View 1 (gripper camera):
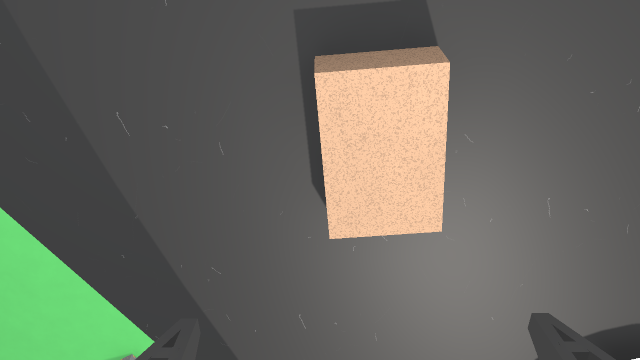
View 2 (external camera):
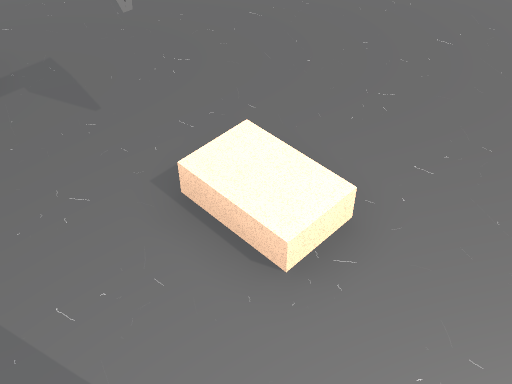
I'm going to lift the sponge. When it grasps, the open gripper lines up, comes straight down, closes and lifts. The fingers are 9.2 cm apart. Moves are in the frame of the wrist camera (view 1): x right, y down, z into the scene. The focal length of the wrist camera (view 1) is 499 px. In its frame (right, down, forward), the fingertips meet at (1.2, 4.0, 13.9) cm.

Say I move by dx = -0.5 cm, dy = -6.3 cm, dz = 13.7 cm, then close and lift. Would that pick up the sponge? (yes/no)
no
